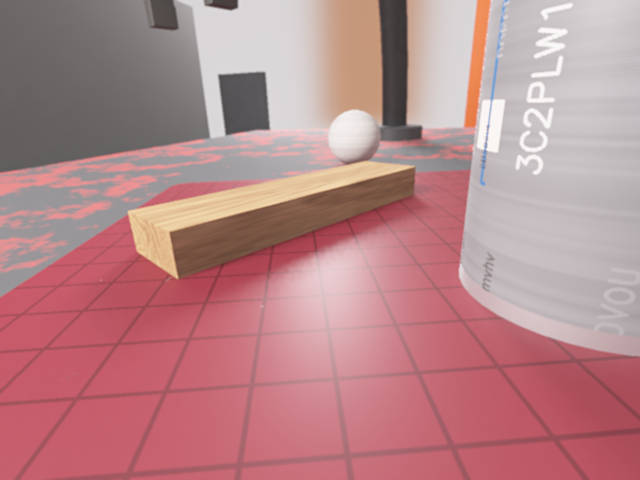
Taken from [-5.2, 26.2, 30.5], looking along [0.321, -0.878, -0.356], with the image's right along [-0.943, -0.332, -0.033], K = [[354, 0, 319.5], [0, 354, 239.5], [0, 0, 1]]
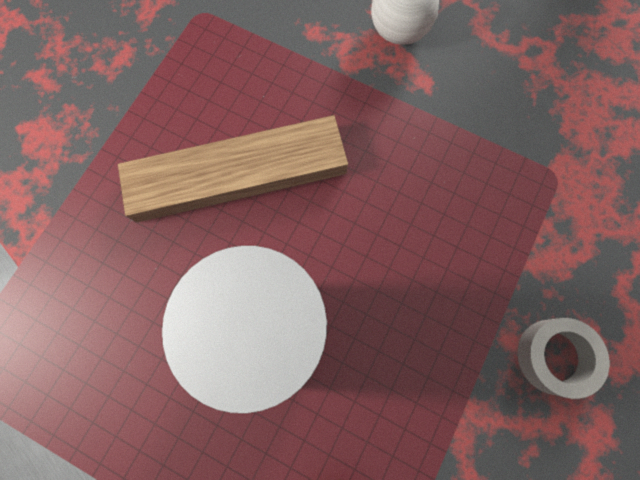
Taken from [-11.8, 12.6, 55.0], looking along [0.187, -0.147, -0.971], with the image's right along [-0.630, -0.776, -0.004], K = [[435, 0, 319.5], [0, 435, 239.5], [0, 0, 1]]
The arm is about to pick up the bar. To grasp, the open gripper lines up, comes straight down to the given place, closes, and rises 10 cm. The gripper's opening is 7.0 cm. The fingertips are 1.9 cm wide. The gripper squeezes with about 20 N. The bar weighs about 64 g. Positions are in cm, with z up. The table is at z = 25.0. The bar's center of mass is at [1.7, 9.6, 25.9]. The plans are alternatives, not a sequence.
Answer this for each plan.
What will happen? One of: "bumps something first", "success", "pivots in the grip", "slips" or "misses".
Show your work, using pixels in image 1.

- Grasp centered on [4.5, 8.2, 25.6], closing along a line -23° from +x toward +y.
Open fingertips: [232, 189] and [310, 206]
Their height above the table: 0.6 cm
Way in: a finger hits the bar at [322, 182].
Answer: bumps something first

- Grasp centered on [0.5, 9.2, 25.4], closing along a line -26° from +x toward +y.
Open fingertips: [286, 199] and [383, 223]
Their height above the table: 0.4 cm
Way in: clear.
The fingers overlap it by 1.4 cm from their tips.
Width at the pads: 3.8 cm
Once gripped, the pads press on it head-on.
Weight: about 64 g
Center of mass: [303, 200], 0.9 cm horizontally from the middle of where it's gripped
The pads can hold that.
Answer: success

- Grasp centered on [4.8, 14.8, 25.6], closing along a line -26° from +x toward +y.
Open fingertips: [157, 219] and [234, 256]
Their height above the table: 0.6 cm
Way in: clear.
The fingers overlap it by 1.2 cm from their tips.
Width at the pads: 3.8 cm
Once gripped, the pads press on it head-on.
Weight: about 64 g
Center of mass: [303, 200], 6.0 cm horizontally from the middle of where it's gripped
The pads can hold that.
Answer: success

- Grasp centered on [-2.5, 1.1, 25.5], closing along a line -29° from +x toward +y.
Open fingertips: [367, 173] and [452, 185]
Their height above the table: 0.5 cm
Way in: clear.
Between the pads: nothing. They close 0.6 cm to the side of it.
Answer: misses

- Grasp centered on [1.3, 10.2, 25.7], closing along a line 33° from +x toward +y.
Open fingertips: [236, 214] and [372, 201]
Their height above the table: 0.7 cm
Way in: a finger hits the bar at [232, 189].
Answer: bumps something first
